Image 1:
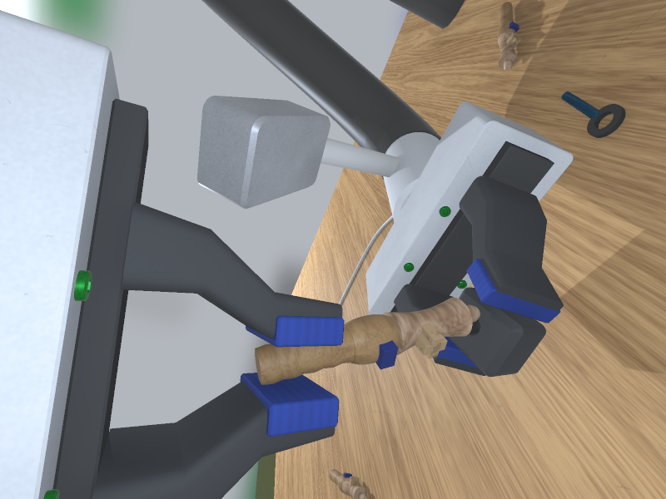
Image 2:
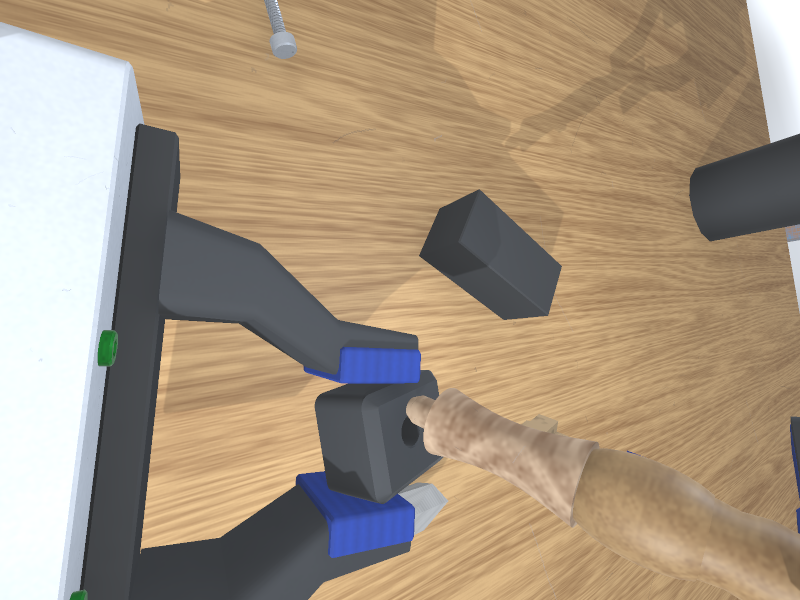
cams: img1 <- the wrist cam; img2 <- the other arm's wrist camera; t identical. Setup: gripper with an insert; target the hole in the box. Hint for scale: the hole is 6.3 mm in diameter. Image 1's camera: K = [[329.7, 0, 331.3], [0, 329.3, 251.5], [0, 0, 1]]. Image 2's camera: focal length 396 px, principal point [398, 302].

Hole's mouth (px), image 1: [471, 325]
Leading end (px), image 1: [475, 312]
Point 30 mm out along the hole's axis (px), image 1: [409, 325]
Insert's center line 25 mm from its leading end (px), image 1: [413, 327]
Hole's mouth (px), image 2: [411, 430]
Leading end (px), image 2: [412, 406]
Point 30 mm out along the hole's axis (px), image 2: [561, 445]
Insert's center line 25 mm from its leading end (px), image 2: [531, 459]
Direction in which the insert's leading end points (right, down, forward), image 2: [-0.76, -0.18, 0.63]
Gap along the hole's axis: 1.6 mm
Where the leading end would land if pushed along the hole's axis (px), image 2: [406, 406]
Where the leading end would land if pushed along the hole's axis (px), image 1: [478, 312]
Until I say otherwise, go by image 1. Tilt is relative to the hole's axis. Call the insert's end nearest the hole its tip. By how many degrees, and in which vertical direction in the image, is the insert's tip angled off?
12° up
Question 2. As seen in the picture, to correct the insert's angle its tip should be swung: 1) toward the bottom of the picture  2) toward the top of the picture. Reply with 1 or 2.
1
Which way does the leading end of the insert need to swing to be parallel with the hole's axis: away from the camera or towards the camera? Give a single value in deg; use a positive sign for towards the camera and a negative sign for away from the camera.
-13
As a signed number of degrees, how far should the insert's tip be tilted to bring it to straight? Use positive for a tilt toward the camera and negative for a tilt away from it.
-13°
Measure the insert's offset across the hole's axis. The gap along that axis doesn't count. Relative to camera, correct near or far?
Far
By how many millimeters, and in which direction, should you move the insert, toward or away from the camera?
2.8 mm away from the camera
